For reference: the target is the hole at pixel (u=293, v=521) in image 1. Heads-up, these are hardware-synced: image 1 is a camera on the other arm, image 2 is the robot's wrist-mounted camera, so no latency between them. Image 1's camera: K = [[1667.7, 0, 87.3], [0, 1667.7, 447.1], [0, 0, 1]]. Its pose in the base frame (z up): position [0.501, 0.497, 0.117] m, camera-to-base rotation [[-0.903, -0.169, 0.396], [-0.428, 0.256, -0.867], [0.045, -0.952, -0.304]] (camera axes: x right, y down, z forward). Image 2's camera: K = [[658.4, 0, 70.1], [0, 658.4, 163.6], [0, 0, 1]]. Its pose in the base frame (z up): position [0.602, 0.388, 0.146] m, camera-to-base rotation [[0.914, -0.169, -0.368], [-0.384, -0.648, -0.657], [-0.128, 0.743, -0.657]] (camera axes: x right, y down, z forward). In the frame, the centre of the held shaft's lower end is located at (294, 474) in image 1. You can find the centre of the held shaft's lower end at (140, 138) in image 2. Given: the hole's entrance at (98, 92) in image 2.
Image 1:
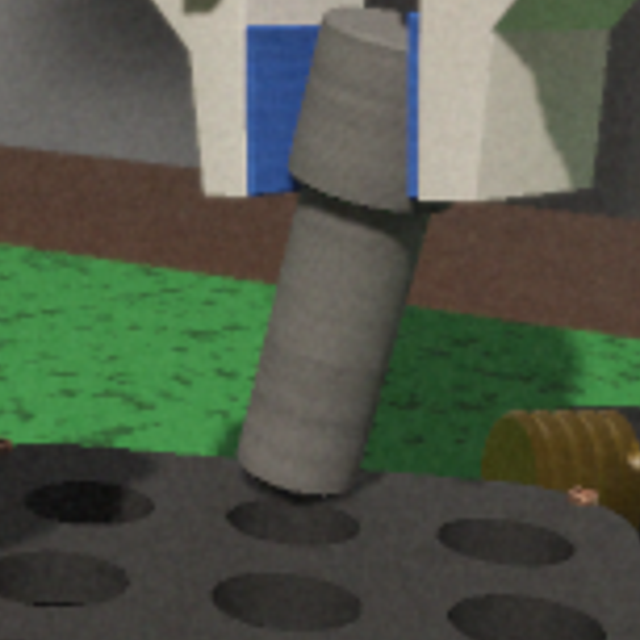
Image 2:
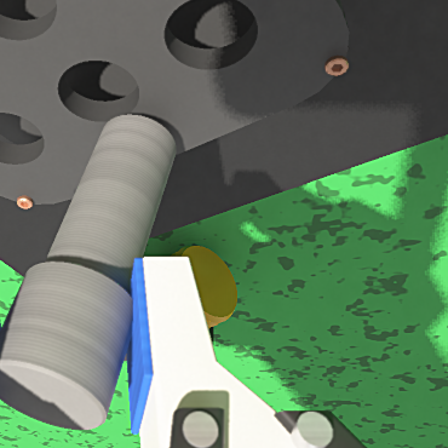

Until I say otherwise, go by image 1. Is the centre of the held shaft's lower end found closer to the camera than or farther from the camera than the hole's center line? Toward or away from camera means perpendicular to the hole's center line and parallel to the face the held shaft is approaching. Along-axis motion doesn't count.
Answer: farther
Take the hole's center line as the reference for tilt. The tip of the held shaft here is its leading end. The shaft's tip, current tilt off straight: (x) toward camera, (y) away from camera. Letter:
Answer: y
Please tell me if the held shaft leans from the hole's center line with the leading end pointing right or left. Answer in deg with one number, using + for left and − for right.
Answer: +9
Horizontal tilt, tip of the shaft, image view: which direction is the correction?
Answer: Right
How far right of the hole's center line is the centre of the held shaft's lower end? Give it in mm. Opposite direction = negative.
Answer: 0
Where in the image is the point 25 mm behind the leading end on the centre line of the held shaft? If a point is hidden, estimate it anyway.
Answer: (338, 304)
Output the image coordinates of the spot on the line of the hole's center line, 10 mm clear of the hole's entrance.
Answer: (300, 446)
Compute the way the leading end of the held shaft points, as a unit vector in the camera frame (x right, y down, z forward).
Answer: [-0.17, 0.88, 0.44]
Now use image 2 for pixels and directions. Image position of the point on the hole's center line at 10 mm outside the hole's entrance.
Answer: (93, 126)
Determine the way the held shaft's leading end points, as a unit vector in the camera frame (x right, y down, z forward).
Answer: [0.32, -0.70, 0.63]
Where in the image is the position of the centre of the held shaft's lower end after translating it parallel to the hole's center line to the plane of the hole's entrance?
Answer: (140, 133)
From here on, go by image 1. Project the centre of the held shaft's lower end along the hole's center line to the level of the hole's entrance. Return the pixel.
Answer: (293, 485)
